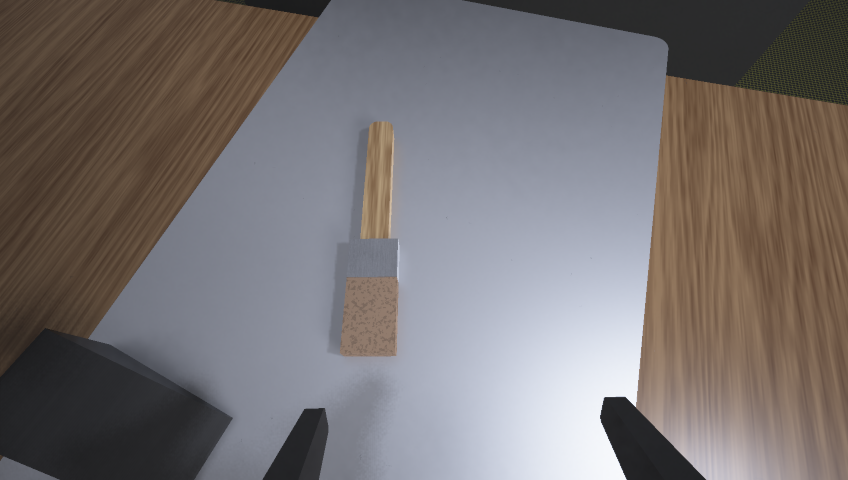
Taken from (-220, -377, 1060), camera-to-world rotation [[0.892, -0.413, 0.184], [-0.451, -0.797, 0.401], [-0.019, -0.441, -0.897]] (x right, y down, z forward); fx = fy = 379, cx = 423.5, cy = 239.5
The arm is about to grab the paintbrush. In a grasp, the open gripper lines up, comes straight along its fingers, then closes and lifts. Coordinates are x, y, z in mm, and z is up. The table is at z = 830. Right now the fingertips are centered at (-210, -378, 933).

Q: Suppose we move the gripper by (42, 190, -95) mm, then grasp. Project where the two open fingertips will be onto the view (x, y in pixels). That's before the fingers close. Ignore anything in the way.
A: (323, 143) and (434, 139)

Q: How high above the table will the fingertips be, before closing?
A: 8 mm

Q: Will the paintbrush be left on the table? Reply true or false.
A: false

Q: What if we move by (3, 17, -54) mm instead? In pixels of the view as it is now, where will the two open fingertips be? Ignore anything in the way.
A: (350, 378) and (535, 371)

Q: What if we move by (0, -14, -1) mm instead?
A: (344, 464) and (630, 453)

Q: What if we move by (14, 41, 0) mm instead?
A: (323, 283) and (558, 274)

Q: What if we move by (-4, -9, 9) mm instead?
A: (316, 455) and (623, 444)

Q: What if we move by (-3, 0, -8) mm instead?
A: (323, 423) and (583, 413)

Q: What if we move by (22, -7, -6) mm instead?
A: (402, 404) and (663, 394)

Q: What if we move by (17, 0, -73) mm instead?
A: (397, 403) and (569, 396)
